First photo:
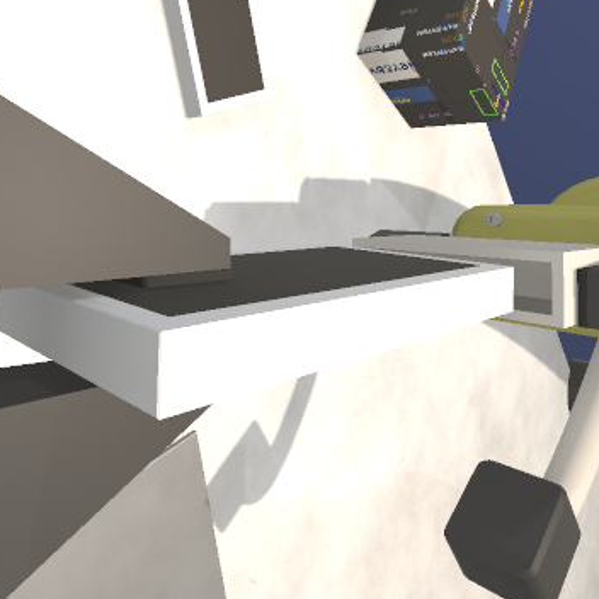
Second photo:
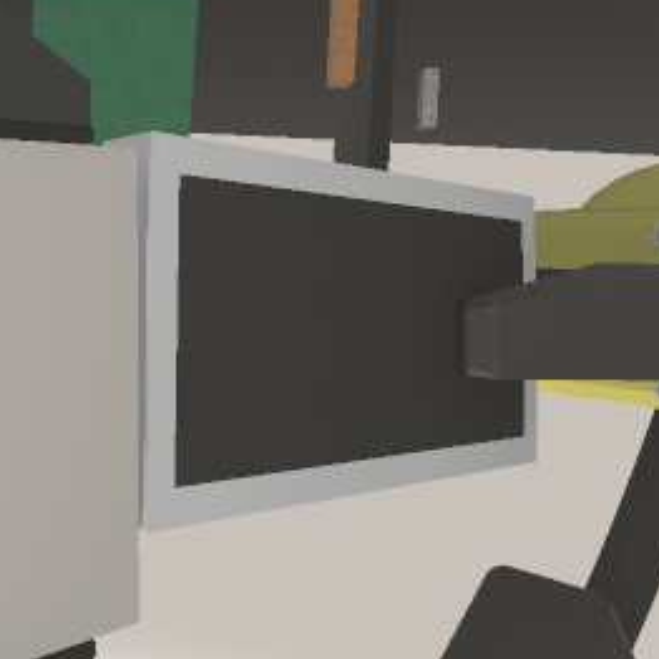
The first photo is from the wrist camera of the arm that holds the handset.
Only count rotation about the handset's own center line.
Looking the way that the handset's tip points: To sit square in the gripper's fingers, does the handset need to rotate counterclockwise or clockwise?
counterclockwise

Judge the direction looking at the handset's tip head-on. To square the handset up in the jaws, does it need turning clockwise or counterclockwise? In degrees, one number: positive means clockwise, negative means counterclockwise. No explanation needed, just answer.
2.5
